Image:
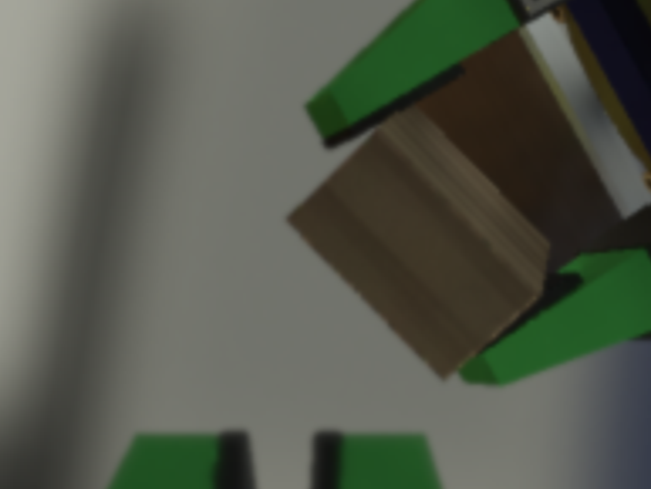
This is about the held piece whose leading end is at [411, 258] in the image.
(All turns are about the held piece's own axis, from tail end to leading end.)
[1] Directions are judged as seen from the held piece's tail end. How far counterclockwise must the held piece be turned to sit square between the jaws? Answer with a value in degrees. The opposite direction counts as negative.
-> +15
